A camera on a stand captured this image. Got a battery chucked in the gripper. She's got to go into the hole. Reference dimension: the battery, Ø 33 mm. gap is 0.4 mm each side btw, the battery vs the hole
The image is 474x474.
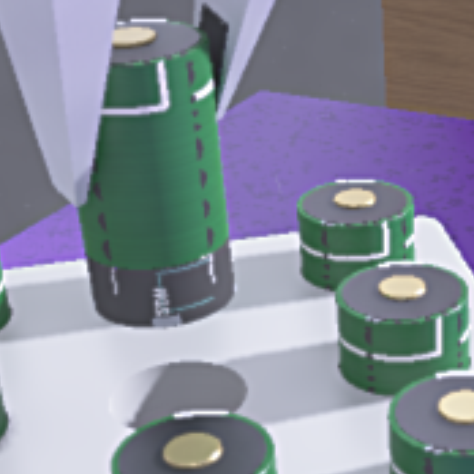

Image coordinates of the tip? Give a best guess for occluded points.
[165, 295]
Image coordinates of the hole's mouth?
[178, 395]
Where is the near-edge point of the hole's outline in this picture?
[183, 432]
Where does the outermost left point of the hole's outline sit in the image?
[108, 405]
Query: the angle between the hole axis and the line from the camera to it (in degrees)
59 degrees
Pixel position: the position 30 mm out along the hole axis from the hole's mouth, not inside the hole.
[163, 286]
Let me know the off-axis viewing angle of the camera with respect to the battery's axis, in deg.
63 degrees
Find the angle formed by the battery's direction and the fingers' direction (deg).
32 degrees
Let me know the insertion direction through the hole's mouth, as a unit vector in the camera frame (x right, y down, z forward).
[0.03, 0.87, 0.50]
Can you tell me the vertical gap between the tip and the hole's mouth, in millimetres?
27.6 mm
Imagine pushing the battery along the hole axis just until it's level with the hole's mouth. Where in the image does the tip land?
[178, 395]
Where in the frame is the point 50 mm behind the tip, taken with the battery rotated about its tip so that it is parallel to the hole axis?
[137, 91]
